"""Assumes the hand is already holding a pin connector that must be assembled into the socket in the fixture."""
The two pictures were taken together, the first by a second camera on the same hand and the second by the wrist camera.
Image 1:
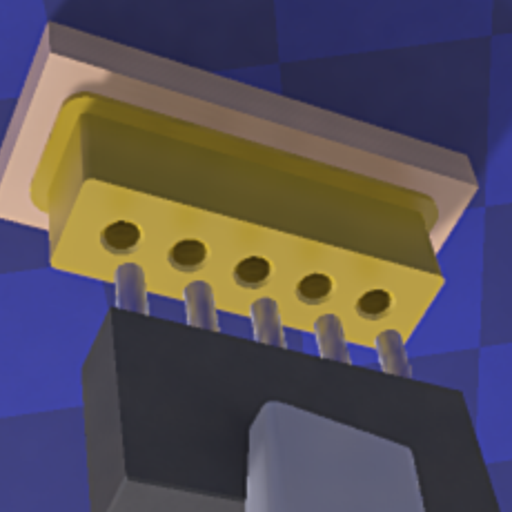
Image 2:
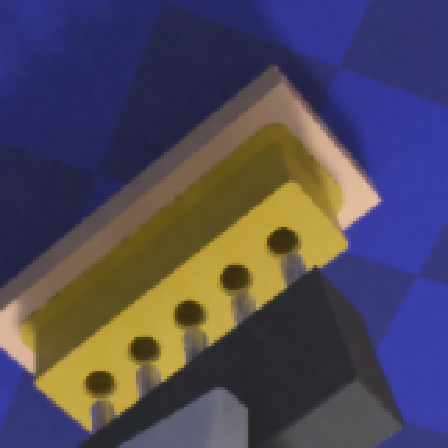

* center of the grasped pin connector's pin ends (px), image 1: (264, 308)
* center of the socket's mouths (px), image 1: (254, 272)
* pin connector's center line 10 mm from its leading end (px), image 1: (276, 369)
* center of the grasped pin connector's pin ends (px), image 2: (194, 338)
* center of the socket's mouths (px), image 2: (188, 315)
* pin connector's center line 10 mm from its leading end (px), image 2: (203, 381)
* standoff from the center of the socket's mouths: 6.4 mm
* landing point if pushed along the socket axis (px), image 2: (189, 313)
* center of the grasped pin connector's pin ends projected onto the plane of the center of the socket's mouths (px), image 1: (256, 271)
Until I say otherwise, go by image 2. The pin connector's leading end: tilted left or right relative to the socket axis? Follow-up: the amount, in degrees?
0°
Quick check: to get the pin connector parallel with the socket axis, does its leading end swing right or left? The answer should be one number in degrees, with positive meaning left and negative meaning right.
0
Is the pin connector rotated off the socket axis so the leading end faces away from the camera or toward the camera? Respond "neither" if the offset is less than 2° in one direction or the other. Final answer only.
neither
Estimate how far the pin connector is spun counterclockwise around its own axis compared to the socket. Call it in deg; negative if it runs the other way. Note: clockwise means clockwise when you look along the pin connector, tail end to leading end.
0
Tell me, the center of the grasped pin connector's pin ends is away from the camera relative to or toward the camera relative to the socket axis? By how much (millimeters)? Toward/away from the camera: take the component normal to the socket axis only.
toward, 0.3 mm
